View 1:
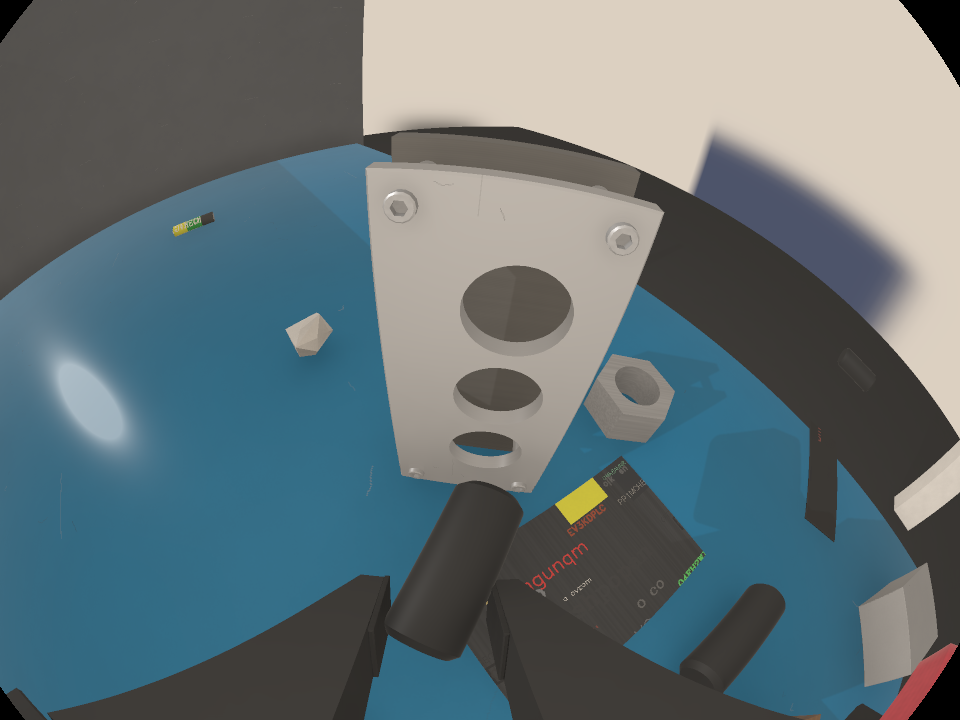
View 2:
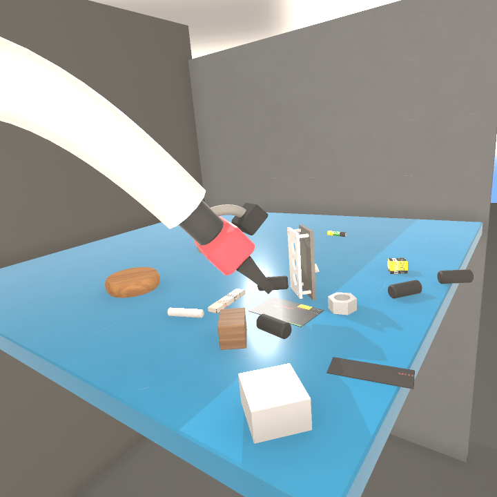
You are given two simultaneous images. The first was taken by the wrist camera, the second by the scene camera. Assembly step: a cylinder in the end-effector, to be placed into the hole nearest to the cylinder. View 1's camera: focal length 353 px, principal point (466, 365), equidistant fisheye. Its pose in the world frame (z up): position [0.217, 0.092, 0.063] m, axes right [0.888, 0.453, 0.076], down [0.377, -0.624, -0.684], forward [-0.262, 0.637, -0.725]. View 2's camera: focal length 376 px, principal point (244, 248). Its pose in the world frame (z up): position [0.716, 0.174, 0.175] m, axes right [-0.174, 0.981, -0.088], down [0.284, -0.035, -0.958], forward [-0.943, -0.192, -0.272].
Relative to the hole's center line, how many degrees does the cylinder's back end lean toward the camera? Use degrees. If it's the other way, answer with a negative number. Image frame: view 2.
-17

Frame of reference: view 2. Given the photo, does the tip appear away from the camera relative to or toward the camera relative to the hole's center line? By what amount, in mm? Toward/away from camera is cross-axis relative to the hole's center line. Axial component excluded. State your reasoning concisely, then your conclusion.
View 2: tip at (287, 282), hole at (294, 278)
View 1: tip at (491, 496), hole at (485, 451)
Let g be the gap along the axis, d the offset away from view 2's camera, and s the offset downward in view 2
s ≈ 4.4 mm
In view 2 it looks 10.6 mm out along the axis: 0.96 g + 0.27 d = 10.6
In view 1 it looks 2.8 mm across the axis (right is positive): -0.95 d + 0.31 s = 2.8
Solving: g = 11.5 mm, d = -1.5 mm
Final answer: 1.5 mm toward

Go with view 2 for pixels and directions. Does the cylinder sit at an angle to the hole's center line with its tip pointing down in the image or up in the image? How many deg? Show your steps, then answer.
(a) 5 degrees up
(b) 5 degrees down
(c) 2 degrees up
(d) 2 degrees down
Tip at (287, 282)
20 mm back along its center line: (273, 283)
If it were straight, that would be at (274, 284)
The difference has a component of 1.2 px up in the image
At about 0.7 px/mm, that's 1.2 / 0.7 = 1.7 mm
Its back end leans asin(1.7 / 20) = 5° that way, so its tip points down in the image
Final answer: b
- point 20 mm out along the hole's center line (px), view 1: (477, 521)
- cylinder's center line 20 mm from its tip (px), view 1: (459, 564)
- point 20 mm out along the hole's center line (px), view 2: (281, 280)
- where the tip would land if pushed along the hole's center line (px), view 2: (295, 281)
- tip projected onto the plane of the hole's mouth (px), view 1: (494, 458)

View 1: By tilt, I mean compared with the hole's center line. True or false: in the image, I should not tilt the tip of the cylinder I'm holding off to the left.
False

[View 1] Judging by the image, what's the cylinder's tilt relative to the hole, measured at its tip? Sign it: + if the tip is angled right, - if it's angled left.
17°

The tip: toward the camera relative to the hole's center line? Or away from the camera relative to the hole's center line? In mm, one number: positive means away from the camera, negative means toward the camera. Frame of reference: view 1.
+3.8
